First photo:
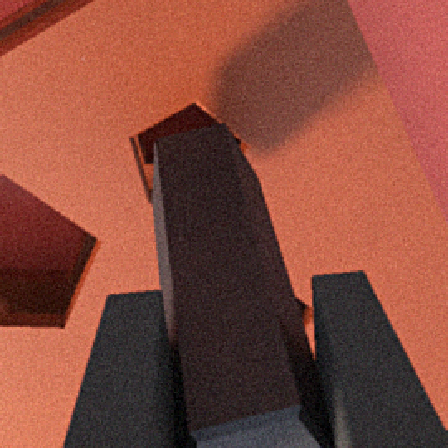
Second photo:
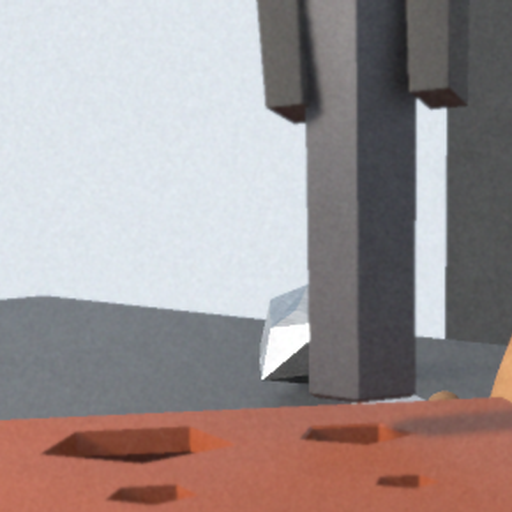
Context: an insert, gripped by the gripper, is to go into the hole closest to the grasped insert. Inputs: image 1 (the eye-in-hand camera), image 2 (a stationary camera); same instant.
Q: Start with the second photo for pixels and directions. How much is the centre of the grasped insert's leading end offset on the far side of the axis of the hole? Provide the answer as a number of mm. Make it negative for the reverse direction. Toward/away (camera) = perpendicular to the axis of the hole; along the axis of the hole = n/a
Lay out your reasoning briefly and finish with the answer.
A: The second photo: leading end at (363, 394), hole at (354, 433)
The first photo: leading end at (200, 171), hole at (189, 160)
Let g be the gap along the axis, d the offset away from the second photo's camera, and s the offset to the right in the second photo
s ≈ 2.2 mm
In the second photo it looks 9.0 mm out along the axis: 0.98 g + 0.19 d = 9.0
In the first photo it looks 2.8 mm out along the axis: 0.44 g - 0.88 d - 0.16 s = 2.8
Solving: g = 9.0 mm, d = 0.9 mm
Final answer: 0.9

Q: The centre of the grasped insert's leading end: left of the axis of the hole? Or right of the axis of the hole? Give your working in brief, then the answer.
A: Leading end at (363, 394), hole at (354, 433)
Gap along the axis ≈ 9.0 mm
Pushed straight in, it lands at (364, 432)
Its miss has a component of 9.4 px right
Scale that way ≈ 4.23 px/mm
Offset = 9.4 / 4.23 = 2.2 mm
Final answer: Right

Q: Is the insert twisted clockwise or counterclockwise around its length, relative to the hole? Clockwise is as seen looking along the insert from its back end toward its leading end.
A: Clockwise
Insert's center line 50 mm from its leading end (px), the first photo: (225, 297)
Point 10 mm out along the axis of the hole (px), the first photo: (192, 180)
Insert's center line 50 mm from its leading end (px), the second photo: (362, 177)
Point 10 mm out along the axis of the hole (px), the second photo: (354, 391)
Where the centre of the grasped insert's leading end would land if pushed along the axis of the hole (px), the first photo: (197, 154)
